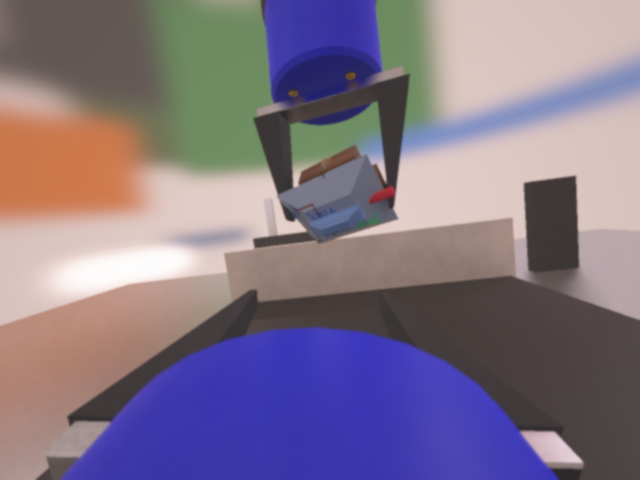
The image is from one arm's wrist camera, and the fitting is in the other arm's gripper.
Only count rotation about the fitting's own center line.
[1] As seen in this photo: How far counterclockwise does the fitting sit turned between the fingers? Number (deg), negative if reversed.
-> 15.2
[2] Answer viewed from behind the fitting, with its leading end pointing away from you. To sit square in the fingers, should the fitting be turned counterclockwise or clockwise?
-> Counterclockwise
